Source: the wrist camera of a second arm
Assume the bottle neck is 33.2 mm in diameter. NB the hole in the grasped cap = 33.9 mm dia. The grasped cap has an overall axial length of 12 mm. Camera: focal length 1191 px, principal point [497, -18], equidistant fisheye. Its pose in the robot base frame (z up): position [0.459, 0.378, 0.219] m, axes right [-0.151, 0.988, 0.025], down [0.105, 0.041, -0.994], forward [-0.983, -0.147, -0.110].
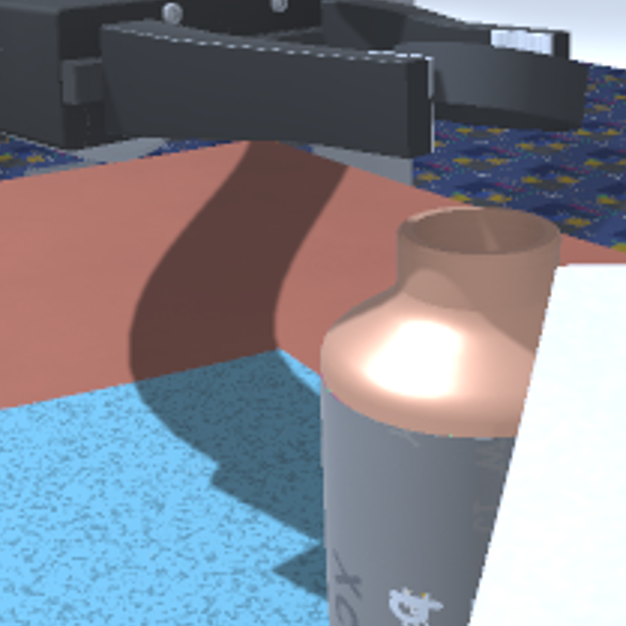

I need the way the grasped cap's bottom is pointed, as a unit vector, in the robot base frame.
[0.32, -0.04, -0.95]

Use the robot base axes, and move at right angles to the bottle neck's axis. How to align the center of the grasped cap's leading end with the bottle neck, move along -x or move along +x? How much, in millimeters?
-x, 1 mm

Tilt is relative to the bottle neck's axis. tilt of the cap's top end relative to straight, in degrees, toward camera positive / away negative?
-18°

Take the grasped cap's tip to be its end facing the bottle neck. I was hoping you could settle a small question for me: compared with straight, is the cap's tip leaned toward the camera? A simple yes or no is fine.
Yes

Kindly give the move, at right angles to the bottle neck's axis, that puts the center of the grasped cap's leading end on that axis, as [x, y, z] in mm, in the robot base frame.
[-0.7, -0.6, 0.0]
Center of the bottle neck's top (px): [479, 229]
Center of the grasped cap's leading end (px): [484, 117]
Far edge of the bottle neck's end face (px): [479, 206]
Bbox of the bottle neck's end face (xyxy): [401, 206, 557, 254]
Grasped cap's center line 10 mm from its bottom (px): [490, 68]
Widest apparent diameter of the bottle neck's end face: 157 px
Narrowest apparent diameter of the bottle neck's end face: 49 px
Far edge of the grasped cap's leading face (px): [481, 126]
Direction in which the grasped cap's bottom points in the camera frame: [-0.11, 0.97, -0.21]
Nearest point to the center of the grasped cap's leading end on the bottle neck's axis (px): [481, 116]
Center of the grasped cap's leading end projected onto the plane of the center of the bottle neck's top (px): [481, 230]
